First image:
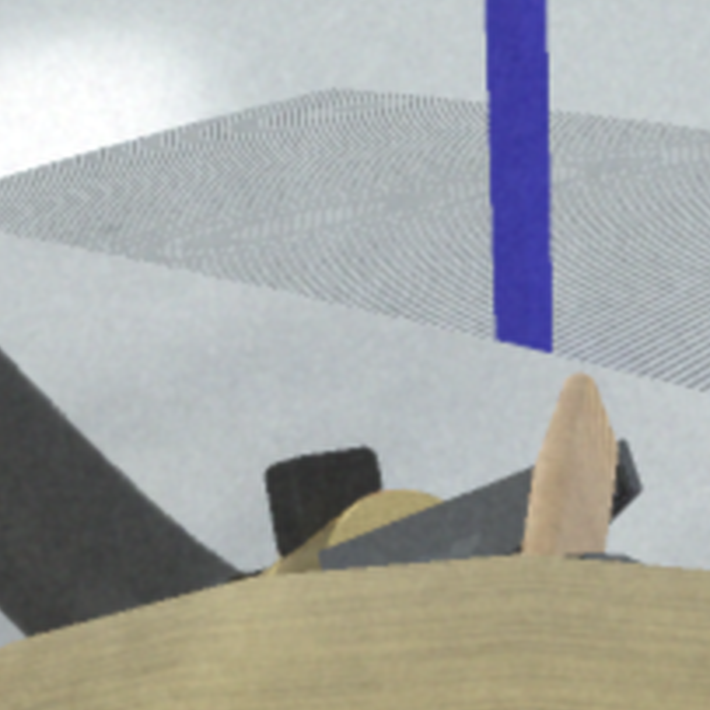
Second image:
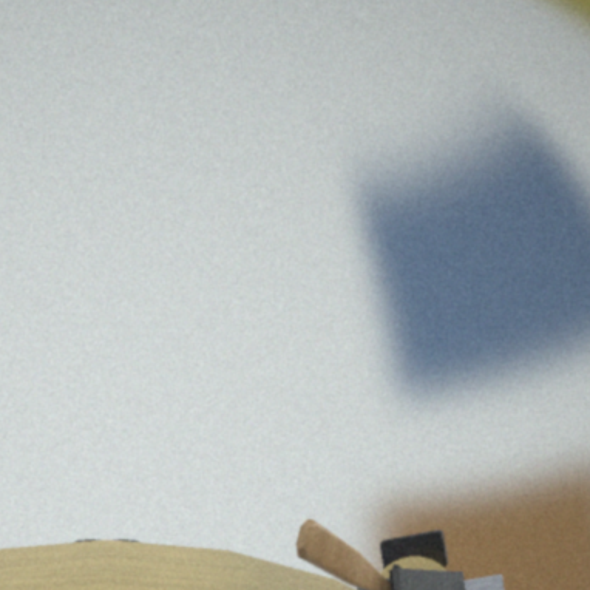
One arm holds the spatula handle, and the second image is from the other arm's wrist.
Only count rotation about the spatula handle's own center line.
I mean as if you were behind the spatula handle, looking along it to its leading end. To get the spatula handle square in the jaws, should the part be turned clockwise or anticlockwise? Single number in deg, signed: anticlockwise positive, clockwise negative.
-20
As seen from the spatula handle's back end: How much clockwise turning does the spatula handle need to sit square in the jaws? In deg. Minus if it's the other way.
20
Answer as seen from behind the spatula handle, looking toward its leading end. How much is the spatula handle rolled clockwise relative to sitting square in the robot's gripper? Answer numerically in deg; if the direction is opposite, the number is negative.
-20
